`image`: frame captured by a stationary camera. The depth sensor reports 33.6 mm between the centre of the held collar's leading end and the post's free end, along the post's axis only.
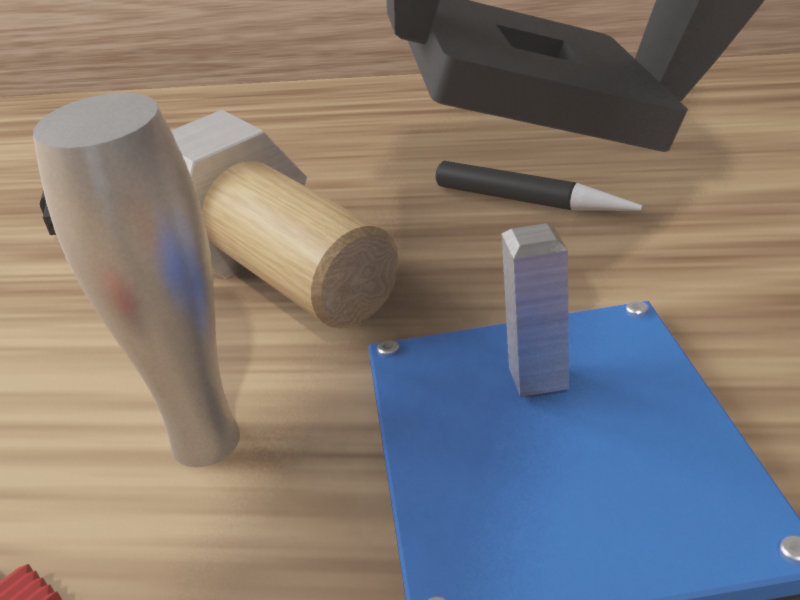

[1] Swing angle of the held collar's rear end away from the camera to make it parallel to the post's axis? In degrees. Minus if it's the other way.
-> -3
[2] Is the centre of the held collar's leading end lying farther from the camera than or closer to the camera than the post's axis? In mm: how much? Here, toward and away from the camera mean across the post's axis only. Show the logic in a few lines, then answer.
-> Leading end at (525, 84), post at (533, 234)
Gap along the axis ≈ 33.6 mm
Pushed straight on, it lands at (530, 222)
Its miss has a component of 11.7 px farther from the camera
Scale that way ≈ 2.01 px/mm
Offset = 11.7 / 2.01 = 5.8 mm
Answer: 5.8 mm farther
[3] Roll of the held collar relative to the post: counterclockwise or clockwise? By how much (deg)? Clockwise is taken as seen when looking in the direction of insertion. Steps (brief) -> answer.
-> Across its leading end, its midline runs from (414, 58) to (630, 107)
Matched to the post, that would run from (413, 58) to (630, 107)
So it's rolled about 0°
Answer: 0°
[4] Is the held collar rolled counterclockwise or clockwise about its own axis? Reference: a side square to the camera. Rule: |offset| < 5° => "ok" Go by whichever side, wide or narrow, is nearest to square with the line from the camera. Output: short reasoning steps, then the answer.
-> Across its leading end, its midline runs from (414, 58) to (630, 107)
Square to the camera, that would run from (415, 47) to (637, 120)
So it's rolled about 20° counterclockwise
Answer: Counterclockwise
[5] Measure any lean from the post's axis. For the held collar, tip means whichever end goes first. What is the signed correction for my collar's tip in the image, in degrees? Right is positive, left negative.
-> 21°
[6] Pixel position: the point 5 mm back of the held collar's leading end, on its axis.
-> (533, 61)
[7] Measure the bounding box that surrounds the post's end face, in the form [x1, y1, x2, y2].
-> [511, 223, 556, 245]
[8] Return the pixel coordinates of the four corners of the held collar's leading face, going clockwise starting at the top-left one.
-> (400, 24), (595, 70), (672, 154), (431, 102)
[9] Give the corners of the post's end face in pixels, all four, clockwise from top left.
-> (511, 228), (546, 223), (556, 239), (519, 245)
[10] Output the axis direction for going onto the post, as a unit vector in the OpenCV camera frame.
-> [0.11, 0.84, 0.53]
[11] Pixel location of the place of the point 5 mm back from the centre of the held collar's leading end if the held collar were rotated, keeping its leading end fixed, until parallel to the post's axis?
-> (524, 61)
